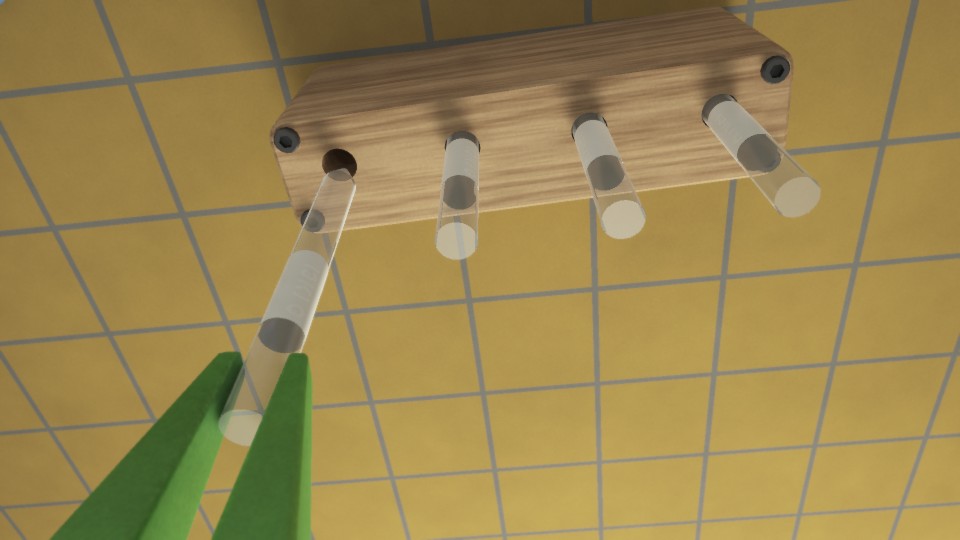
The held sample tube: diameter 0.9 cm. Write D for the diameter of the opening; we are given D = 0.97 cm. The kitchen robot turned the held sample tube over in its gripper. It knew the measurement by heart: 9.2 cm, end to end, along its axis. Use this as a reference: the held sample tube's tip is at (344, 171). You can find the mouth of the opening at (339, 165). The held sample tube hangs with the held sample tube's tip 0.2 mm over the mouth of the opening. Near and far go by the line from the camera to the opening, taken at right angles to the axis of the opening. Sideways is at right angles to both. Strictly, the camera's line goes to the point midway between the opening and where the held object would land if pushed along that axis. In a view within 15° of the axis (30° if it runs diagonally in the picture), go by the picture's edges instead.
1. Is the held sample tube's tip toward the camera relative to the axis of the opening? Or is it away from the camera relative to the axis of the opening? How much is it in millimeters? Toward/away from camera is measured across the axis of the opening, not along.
Away, 1.1 mm
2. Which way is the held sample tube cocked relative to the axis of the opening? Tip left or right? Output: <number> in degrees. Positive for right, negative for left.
-1
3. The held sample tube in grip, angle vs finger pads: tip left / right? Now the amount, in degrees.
0°
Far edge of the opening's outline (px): (333, 179)
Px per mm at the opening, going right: 3.7
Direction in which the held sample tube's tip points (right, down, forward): [0.01, -0.58, 0.82]
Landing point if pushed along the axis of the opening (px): (344, 171)
